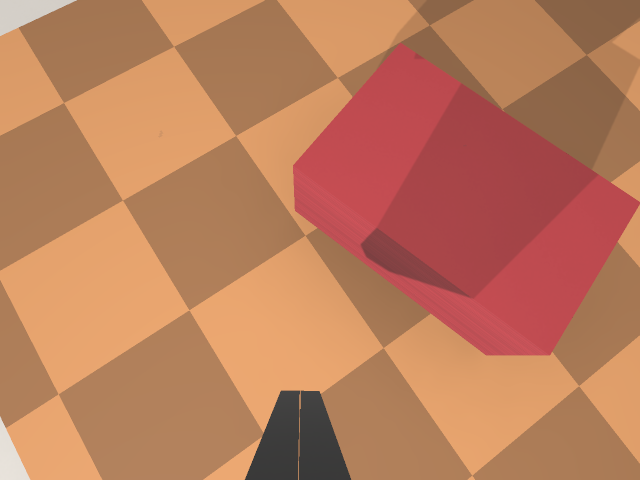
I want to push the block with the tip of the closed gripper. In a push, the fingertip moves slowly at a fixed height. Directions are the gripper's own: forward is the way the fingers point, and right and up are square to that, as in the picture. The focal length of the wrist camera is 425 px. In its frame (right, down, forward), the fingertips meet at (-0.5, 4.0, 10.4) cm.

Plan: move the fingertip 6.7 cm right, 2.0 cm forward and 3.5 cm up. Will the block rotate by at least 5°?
Yes.
